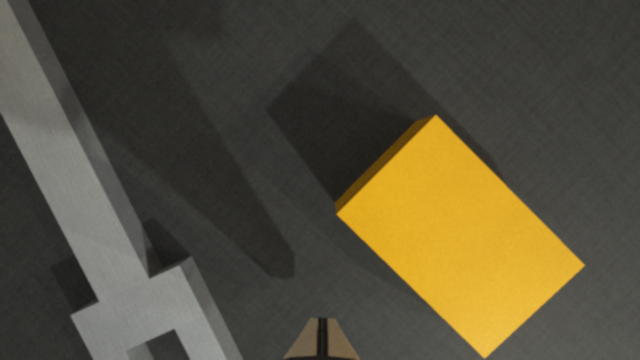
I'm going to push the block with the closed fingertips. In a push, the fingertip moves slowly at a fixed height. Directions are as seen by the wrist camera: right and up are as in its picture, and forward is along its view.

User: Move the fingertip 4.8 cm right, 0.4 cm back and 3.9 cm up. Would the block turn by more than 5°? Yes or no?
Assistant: No
